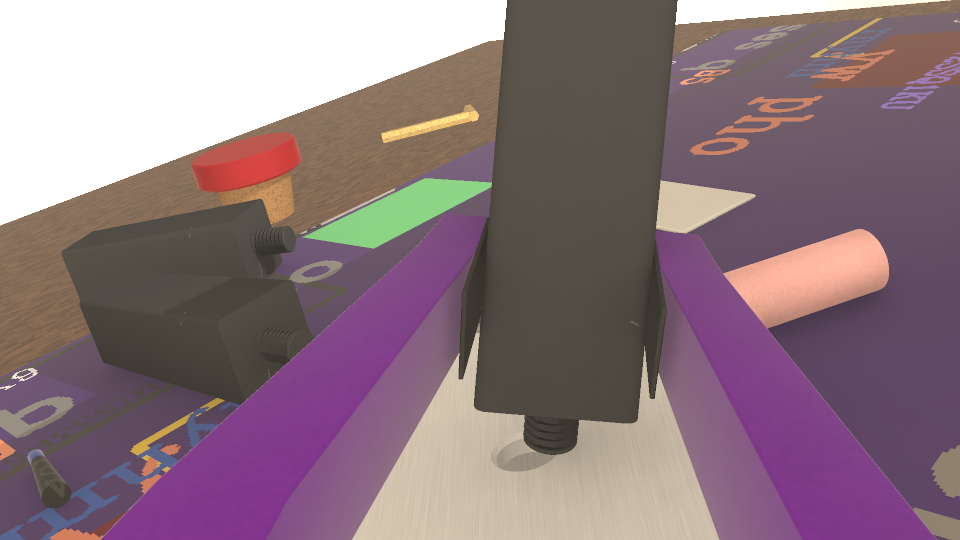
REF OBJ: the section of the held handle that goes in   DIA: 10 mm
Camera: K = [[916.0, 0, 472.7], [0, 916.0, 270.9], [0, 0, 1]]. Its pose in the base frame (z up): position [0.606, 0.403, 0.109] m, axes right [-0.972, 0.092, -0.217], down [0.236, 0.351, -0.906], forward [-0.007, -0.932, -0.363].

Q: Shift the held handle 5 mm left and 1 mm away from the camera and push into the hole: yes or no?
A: No. Tilt the held handle's top 14.9 degrees left and 2.2 degrees away from the camera, pivoting on its tip. Then make that move, and push it straight in.

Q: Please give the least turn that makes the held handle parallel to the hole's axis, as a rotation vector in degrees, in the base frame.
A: [3, 15, 0]

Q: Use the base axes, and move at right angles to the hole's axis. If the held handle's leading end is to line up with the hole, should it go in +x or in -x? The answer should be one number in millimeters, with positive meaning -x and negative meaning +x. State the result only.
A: -5

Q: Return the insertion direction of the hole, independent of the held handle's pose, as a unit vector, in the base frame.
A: [0.00, 0.00, -1.00]

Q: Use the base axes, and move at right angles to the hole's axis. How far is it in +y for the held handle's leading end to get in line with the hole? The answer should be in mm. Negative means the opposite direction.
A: -1

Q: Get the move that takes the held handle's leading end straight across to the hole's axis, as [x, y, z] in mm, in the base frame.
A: [4.7, -0.8, 0.0]
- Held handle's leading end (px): (549, 440)
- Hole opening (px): (525, 450)
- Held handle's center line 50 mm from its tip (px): (573, 173)
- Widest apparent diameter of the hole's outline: 61 px
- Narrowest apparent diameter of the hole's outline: 33 px
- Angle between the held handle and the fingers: 90.0 degrees
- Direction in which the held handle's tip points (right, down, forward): [-0.04, 0.92, 0.39]
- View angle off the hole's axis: 57.3 degrees
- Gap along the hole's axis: 1 mm
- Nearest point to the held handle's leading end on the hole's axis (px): (523, 444)
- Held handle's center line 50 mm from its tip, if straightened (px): (491, 178)
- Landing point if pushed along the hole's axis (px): (551, 446)
